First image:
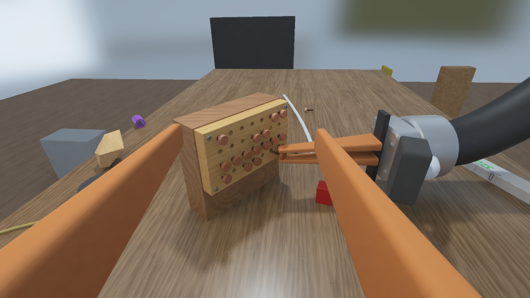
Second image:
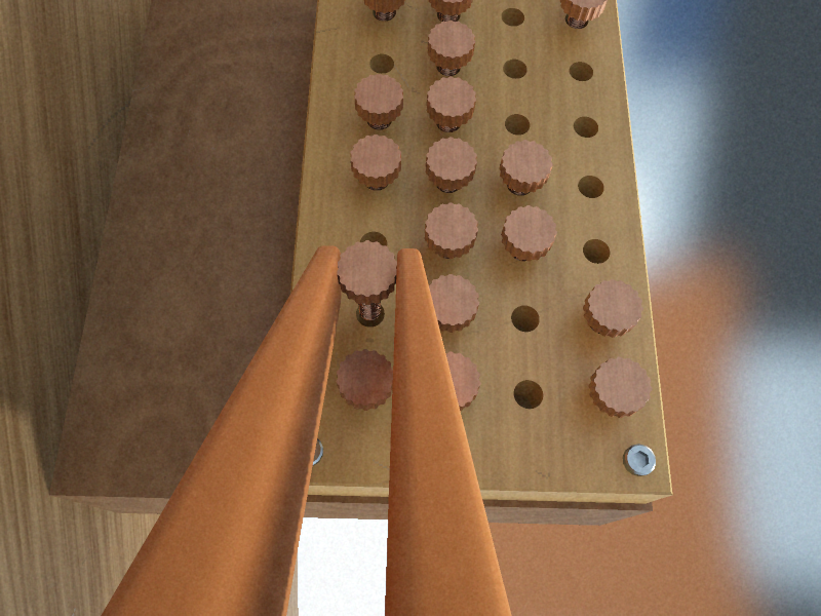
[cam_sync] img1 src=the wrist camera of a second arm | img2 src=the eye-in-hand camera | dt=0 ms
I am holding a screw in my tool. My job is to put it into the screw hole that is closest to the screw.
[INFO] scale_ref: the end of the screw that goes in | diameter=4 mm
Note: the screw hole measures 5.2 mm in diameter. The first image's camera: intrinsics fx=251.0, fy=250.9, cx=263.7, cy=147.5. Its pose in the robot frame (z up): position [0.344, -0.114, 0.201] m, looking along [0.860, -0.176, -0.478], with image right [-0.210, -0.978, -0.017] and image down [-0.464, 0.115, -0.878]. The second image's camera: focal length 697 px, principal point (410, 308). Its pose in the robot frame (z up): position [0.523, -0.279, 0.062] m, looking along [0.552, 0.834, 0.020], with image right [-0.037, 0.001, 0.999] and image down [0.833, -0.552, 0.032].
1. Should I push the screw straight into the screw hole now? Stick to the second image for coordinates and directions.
Yes. It's lined up and straight, so push it straight in.
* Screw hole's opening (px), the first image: (270, 150)
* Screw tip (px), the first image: (271, 150)
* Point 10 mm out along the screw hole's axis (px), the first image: (277, 153)
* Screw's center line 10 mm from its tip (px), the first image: (278, 153)
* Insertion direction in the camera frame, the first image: [-0.73, -0.32, 0.61]
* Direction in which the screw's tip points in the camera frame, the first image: [-0.73, -0.31, 0.60]
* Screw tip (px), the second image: (370, 310)
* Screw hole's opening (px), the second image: (370, 313)
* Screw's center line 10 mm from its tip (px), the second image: (368, 289)
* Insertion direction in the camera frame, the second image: [-0.03, 0.37, 0.93]
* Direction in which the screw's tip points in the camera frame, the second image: [-0.03, 0.37, 0.93]
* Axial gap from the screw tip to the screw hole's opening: 2 mm
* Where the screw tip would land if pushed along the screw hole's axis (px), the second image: (370, 314)
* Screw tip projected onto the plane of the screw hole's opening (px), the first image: (270, 150)
